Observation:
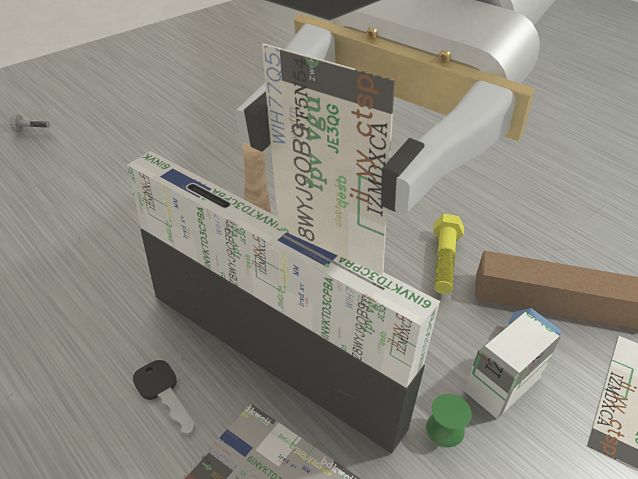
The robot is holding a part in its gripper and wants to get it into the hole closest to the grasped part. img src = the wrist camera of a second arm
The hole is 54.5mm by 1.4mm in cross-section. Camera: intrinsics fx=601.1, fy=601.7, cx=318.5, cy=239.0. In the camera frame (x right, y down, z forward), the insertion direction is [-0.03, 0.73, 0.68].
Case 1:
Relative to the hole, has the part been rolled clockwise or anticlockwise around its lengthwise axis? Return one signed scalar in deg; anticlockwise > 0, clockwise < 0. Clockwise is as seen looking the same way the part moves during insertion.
0.9
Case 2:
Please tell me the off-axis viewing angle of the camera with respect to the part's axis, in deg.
48.1 degrees
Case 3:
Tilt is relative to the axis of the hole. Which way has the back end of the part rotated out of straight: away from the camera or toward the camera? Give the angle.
Away from the camera, 1.9°
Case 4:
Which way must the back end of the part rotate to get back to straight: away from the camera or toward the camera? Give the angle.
Toward the camera, 1.9°
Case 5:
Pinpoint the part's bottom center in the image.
(328, 250)
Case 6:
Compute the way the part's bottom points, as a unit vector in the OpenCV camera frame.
[0.03, 0.76, 0.65]
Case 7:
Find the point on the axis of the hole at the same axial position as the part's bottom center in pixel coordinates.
(332, 247)
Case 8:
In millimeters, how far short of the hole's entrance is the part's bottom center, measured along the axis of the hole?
8.4 mm
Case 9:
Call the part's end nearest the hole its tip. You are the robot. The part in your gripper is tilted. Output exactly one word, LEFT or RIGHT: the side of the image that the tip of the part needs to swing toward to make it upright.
LEFT
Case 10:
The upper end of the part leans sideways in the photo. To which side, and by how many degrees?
Left, 3.5°
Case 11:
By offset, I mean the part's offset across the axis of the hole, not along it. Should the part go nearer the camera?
No
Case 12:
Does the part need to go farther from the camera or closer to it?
Farther from the camera, by 2.0 mm.
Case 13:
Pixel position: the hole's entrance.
(331, 261)
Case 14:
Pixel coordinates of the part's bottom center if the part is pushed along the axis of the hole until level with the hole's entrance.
(327, 264)
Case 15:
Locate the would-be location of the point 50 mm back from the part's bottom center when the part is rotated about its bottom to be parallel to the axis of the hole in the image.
(334, 154)
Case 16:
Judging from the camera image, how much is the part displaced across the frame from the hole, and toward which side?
1.7 mm toward the left
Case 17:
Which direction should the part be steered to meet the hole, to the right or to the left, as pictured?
It should be steered to the right.
